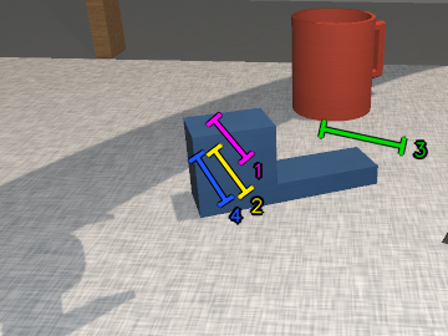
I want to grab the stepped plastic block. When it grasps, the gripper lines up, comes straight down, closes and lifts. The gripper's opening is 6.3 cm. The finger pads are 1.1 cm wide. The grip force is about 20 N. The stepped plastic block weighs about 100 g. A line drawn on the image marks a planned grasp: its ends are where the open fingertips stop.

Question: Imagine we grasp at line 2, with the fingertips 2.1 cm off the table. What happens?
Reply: It's held firmly, and lifts cleanly.
